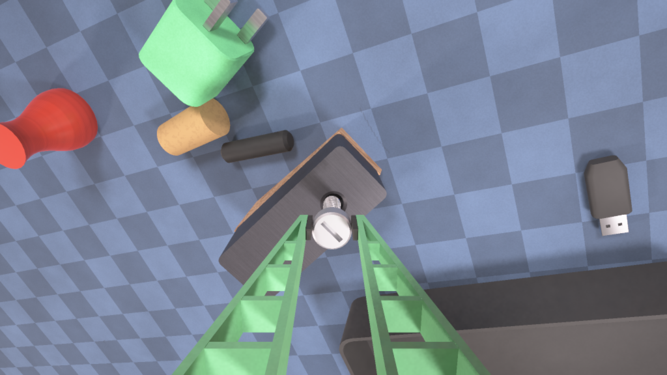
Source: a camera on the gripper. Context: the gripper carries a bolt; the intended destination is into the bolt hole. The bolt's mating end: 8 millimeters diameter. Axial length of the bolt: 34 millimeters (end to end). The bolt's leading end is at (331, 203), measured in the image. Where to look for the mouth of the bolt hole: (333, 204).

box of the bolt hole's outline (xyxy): [323, 194, 343, 213]
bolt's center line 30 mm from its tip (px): (331, 227)
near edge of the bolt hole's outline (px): (333, 194)
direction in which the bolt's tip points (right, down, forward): [-0.01, -0.25, 0.97]
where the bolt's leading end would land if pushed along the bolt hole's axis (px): (331, 202)
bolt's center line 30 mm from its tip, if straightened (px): (331, 227)
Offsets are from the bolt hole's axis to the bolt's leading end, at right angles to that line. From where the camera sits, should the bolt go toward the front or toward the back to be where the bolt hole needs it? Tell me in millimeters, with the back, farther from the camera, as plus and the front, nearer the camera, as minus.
+1.0 mm
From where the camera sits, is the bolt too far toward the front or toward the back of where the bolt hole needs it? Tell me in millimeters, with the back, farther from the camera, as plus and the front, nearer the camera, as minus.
-1.0 mm
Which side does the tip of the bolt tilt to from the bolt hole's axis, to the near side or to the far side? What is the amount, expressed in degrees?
0 deg
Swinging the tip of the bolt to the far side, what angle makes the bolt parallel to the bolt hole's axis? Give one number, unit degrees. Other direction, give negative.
0
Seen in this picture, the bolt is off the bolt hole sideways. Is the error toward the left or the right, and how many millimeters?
Toward the left, 0.8 mm
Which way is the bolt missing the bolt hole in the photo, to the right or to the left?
It's missing it to the left.
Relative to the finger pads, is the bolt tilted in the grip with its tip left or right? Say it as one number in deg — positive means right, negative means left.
0
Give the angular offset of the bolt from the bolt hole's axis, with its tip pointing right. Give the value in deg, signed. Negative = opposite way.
0
